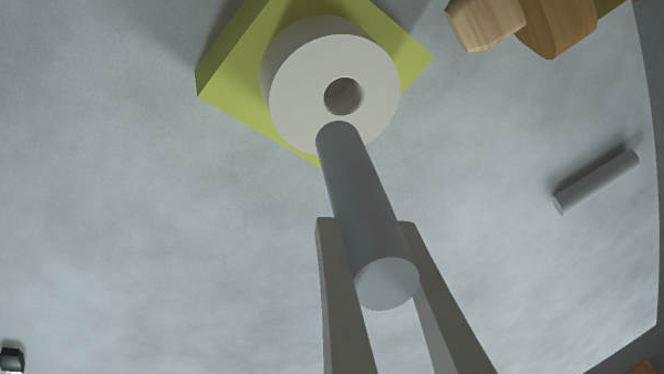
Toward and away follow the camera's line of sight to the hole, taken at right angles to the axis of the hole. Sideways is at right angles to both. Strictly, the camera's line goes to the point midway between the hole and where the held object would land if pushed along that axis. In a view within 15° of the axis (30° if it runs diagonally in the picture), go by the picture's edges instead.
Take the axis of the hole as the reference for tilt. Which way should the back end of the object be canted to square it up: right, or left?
It should be canted right.
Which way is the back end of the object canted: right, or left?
It's canted left.
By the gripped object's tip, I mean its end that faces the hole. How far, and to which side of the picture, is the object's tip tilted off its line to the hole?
3° to the right
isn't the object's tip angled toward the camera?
no
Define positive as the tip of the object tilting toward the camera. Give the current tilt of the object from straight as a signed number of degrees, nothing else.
-9
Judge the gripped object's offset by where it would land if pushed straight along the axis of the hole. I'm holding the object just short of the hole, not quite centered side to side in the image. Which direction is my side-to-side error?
Leftward.
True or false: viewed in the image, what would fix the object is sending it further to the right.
True
